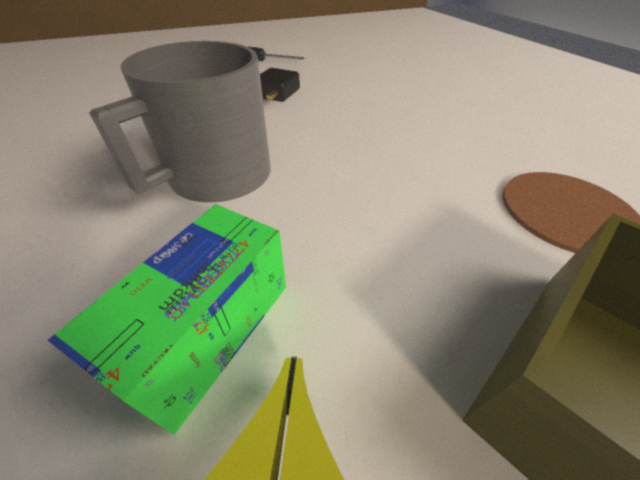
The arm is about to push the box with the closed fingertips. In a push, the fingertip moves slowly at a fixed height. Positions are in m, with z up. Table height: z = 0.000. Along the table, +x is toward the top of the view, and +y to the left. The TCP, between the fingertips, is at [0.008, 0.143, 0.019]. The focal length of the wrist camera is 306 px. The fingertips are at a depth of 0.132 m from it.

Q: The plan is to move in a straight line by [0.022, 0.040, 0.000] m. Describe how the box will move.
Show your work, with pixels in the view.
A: The push goes from [294, 367] to [214, 320].
In the view, it goes mostly left.
The center of mass is at [197, 307]. Projected to the push's height, it's at [199, 312].
The push's line passes through the center of mass.
Pushing left, through the center of mass, slides it with almost no turn.
Answer: It slides along with almost no turn.

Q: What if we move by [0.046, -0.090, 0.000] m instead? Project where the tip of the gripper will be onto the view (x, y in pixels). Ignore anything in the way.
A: [467, 281]

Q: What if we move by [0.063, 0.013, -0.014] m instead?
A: [280, 271]
